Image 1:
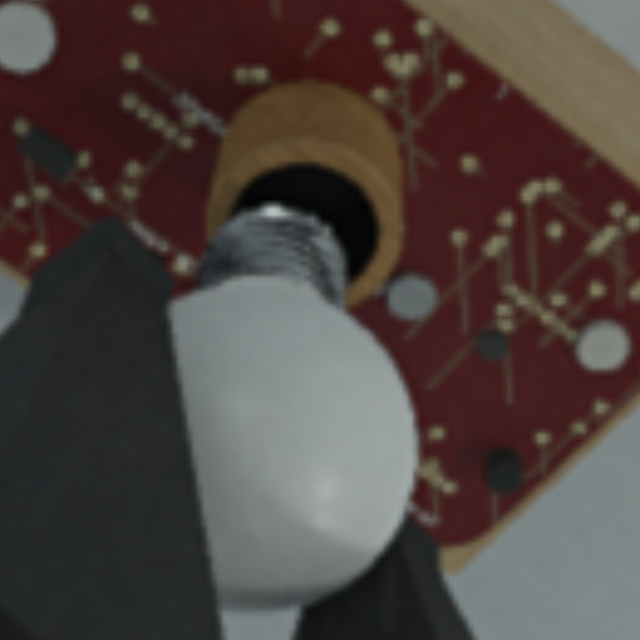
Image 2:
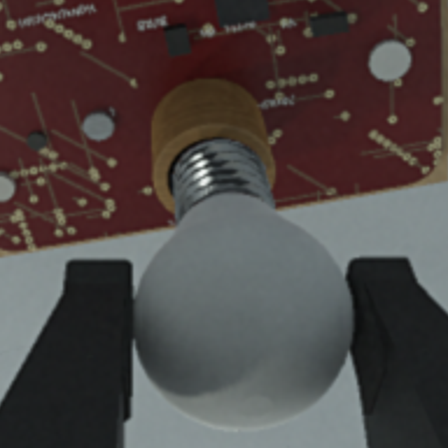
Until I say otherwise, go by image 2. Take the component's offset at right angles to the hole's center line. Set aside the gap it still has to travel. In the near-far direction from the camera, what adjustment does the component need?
Move it farther from the camera.
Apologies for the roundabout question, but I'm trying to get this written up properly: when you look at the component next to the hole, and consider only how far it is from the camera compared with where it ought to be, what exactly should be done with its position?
Move it farther from the camera
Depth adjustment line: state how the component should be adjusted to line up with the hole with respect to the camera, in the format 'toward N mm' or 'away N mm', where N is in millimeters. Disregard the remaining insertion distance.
away 3.2 mm
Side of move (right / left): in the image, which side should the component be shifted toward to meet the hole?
Left
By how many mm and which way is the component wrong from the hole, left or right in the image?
0.7 mm right
